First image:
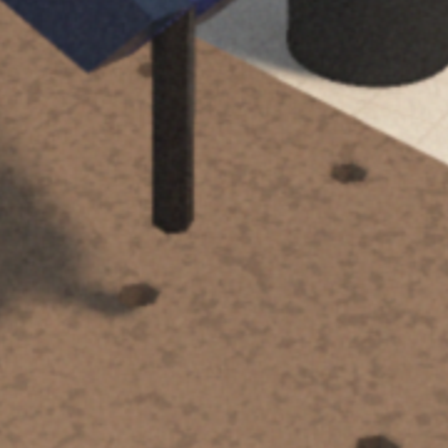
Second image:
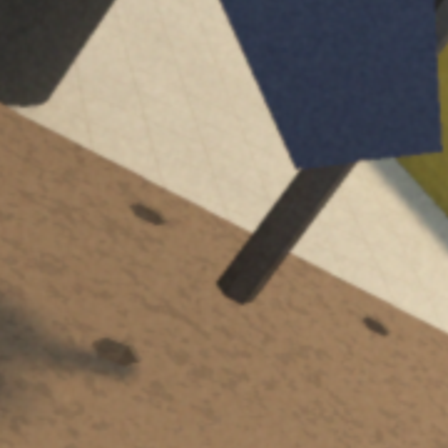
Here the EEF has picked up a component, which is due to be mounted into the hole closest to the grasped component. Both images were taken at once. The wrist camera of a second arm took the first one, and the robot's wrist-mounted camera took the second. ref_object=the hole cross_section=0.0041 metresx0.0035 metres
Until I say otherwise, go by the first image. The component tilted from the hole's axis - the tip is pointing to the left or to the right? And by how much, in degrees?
Left, 1°
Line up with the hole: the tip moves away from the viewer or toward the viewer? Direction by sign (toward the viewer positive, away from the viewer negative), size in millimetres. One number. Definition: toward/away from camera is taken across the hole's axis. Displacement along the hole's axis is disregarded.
-3.9
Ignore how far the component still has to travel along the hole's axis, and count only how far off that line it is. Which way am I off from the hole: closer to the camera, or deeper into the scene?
Closer to the camera.
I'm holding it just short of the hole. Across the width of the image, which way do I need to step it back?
To the left.
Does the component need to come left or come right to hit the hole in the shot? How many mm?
Left, 3.3 mm
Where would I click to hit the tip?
(172, 225)
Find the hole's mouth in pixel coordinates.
(137, 292)
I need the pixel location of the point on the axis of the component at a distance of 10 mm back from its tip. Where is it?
(173, 124)
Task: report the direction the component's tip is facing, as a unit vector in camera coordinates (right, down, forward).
[-0.02, 0.81, 0.58]
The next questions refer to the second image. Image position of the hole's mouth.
(116, 349)
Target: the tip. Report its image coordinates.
(233, 294)
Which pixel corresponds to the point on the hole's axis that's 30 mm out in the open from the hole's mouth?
(302, 96)
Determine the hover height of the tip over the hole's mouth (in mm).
10.2 mm
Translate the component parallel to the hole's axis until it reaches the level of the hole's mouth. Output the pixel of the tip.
(173, 373)
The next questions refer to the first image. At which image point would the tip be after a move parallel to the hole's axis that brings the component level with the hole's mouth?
(175, 318)
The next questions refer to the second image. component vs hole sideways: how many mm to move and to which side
5.0 mm, left
